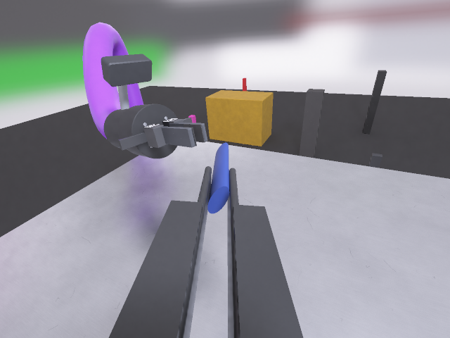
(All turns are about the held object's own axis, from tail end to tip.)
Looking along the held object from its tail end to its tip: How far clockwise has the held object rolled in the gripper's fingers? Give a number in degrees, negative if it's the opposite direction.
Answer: 25

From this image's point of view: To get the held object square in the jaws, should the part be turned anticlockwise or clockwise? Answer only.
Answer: anticlockwise

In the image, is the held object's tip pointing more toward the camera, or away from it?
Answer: away

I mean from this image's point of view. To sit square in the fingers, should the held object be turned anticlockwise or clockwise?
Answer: anticlockwise

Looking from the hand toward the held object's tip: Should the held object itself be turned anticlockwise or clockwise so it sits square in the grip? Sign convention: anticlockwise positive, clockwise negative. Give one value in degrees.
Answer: 25
